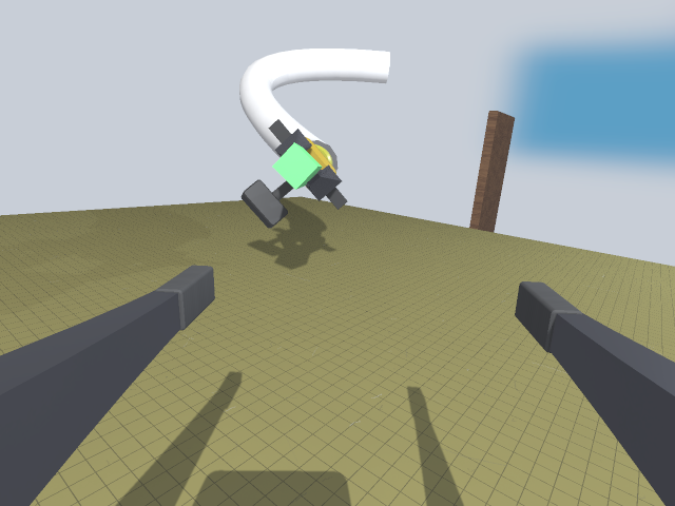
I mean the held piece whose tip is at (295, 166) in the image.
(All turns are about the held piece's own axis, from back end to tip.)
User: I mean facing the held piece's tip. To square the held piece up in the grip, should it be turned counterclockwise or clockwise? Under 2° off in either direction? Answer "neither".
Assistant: clockwise
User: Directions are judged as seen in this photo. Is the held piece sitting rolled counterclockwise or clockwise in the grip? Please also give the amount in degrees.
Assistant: 5° counterclockwise
